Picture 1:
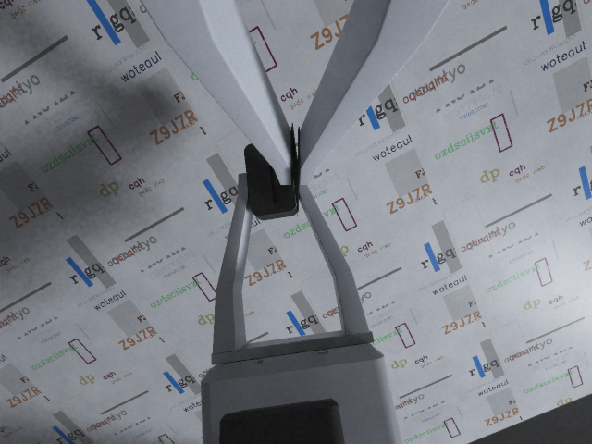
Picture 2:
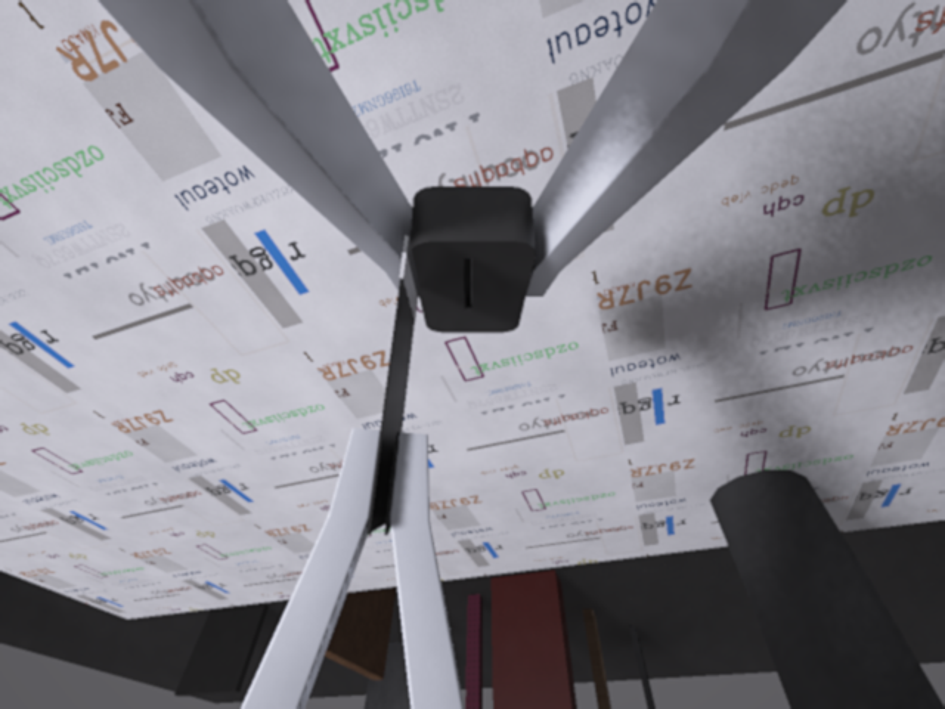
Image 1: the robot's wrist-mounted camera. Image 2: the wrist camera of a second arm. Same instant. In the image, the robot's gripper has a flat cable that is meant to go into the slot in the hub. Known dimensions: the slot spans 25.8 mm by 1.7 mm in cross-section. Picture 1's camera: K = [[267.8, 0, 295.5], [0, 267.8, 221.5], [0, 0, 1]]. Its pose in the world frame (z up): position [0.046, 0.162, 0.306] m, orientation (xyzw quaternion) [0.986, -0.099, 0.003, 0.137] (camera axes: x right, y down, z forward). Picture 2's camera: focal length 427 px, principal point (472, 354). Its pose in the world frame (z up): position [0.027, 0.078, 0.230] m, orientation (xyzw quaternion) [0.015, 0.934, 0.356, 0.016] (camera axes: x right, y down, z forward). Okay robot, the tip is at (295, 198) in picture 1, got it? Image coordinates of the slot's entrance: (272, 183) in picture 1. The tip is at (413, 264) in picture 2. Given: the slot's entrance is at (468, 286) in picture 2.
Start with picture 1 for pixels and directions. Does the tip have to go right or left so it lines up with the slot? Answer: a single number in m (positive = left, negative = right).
0.0108

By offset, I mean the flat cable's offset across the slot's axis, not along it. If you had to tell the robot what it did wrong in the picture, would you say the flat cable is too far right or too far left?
I'd say it's too far right.

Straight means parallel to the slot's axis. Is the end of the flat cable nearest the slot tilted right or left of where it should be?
left

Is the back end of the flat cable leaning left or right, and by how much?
Right, 5°

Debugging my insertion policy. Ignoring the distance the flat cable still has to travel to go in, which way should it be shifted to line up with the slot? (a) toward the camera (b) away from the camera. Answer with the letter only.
b

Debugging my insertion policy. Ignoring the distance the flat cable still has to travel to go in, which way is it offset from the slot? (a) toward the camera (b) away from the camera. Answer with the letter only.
a

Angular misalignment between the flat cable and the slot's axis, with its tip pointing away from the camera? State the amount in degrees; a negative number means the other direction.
-4

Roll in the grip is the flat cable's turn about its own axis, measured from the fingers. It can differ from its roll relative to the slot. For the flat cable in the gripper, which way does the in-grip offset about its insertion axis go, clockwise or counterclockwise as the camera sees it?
counterclockwise

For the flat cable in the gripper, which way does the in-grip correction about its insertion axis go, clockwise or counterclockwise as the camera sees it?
clockwise
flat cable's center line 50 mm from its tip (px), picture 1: (295, 159)
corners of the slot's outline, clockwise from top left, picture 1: (268, 165), (271, 164), (276, 202), (274, 202)
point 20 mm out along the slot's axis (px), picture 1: (267, 172)
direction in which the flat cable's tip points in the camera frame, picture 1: [0.00, 0.28, 0.96]
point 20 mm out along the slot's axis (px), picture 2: (467, 355)
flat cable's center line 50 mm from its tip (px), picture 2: (386, 478)
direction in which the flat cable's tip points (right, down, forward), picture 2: [0.07, -0.96, 0.28]
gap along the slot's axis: 0.0013 m
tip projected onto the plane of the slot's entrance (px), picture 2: (413, 259)
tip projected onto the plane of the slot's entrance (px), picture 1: (295, 199)

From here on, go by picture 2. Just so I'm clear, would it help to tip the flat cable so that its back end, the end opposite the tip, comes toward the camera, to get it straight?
Yes

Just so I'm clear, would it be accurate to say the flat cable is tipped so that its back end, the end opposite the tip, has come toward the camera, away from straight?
No
